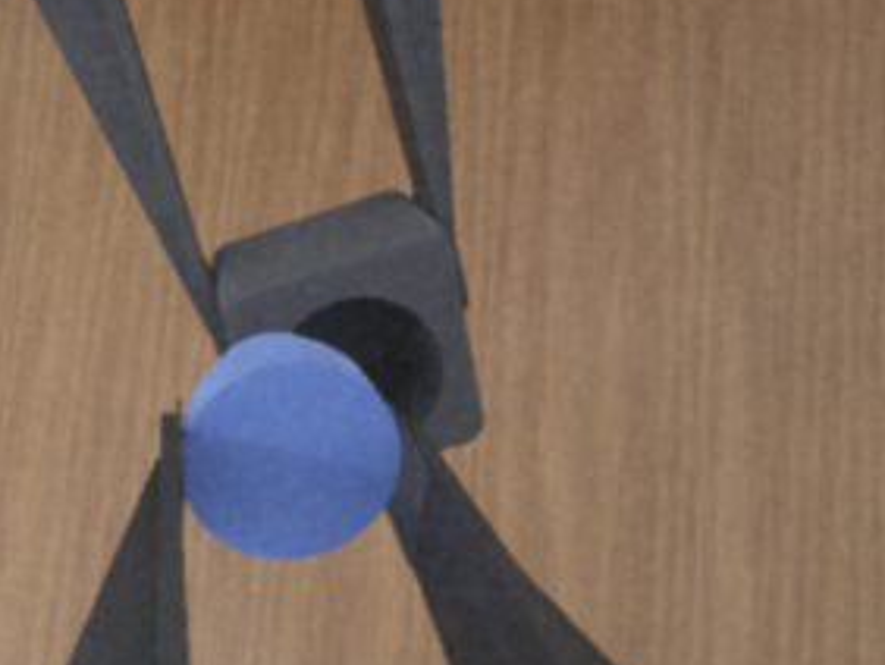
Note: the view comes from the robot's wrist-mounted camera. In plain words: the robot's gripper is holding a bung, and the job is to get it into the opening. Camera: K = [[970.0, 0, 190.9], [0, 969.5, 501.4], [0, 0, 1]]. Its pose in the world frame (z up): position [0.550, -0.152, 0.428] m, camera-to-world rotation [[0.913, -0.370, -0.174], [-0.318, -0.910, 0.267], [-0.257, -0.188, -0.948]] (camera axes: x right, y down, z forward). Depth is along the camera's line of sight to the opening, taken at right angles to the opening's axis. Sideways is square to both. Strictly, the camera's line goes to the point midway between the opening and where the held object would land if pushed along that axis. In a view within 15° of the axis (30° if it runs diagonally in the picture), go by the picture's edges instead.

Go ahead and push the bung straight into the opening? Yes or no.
No. Shift the bung 12.8 mm to the right and 6.6 mm further from the camera. Then guide it straight in.

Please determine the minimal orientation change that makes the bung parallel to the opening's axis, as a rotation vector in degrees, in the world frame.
[0, 0, 0]

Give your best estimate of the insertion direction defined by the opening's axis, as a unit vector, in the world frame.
[0.00, 0.68, -0.73]

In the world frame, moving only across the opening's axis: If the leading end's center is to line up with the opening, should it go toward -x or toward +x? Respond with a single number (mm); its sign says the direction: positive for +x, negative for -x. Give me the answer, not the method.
+12.6

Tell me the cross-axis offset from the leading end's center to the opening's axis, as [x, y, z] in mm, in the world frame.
[12.6, -5.1, -4.8]

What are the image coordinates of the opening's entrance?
(356, 381)

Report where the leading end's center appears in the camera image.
(272, 398)

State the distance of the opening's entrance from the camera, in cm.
15.6 cm

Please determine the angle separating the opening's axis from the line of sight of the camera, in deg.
25°

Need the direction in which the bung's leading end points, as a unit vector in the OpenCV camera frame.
[-0.03, -0.49, 0.87]

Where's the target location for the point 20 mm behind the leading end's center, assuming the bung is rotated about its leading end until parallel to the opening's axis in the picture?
(288, 459)

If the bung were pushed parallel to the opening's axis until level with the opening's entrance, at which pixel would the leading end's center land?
(266, 374)

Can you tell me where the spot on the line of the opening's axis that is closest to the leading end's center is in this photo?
(368, 405)
